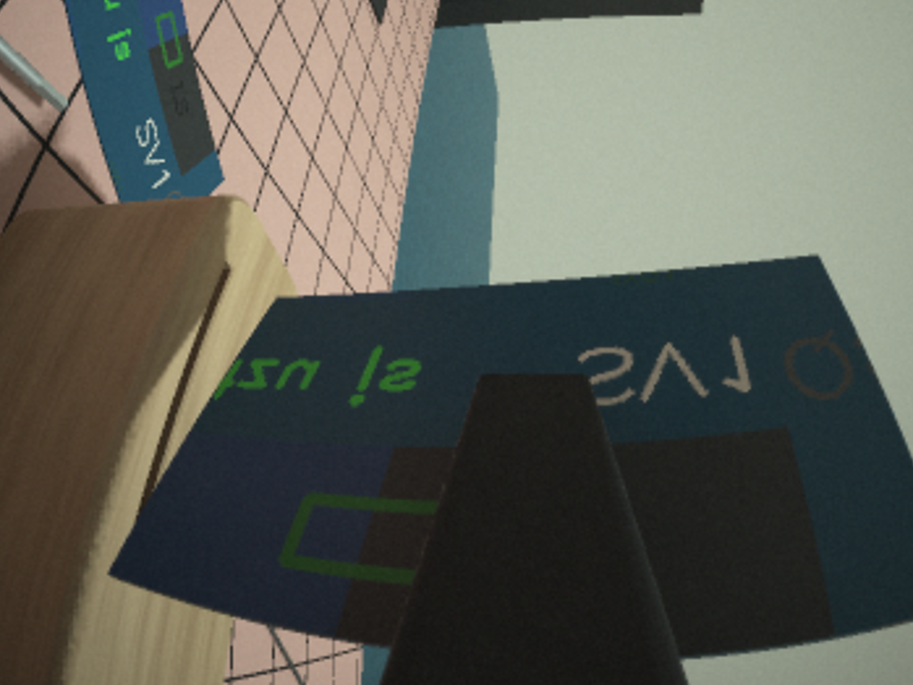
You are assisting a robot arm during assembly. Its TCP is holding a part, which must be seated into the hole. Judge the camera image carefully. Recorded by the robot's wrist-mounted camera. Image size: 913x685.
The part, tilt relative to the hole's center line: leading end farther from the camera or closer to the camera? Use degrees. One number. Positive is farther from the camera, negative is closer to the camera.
6
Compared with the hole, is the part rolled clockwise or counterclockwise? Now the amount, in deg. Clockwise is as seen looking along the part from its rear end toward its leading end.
16° clockwise
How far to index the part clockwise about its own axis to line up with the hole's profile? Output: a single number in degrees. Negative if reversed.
-16
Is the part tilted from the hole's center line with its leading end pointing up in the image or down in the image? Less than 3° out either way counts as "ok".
ok
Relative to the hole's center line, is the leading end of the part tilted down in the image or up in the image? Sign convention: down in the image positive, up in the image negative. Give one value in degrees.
1
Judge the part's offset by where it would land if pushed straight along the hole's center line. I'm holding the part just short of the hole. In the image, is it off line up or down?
down
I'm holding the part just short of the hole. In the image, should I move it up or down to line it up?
up
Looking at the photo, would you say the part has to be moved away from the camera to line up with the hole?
Yes
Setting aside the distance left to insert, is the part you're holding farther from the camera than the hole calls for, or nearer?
Nearer
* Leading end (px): (200, 415)
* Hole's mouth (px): (180, 398)
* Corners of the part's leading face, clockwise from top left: (272, 302), (274, 306), (115, 568), (111, 563)
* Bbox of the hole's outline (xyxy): [127, 261, 233, 563]
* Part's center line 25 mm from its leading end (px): (356, 425)
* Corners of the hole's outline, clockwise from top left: (228, 261), (233, 269), (136, 563), (127, 558)
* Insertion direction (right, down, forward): [-1.00, 0.04, 0.07]
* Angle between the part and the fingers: 85°
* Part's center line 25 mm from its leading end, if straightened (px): (364, 429)
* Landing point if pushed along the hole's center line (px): (145, 408)
